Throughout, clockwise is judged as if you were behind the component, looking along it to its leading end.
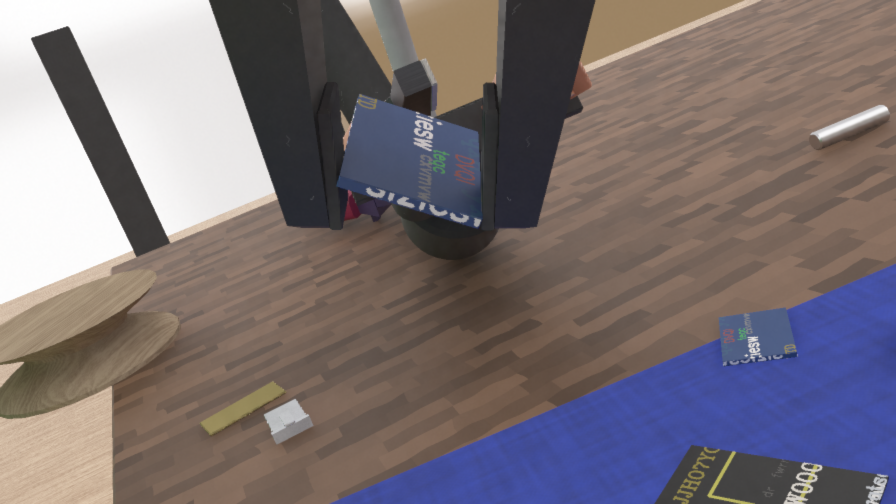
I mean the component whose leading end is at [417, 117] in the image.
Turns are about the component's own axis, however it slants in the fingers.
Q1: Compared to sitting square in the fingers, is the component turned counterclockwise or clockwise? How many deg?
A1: clockwise, 19 degrees

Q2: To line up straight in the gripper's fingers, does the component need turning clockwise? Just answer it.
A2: no
